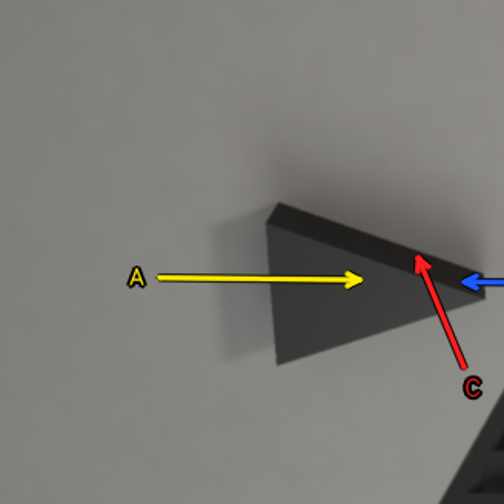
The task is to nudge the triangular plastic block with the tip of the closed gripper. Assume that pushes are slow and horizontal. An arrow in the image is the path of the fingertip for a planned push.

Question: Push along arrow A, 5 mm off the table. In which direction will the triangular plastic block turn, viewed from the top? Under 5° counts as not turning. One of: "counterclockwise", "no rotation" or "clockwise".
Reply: no rotation
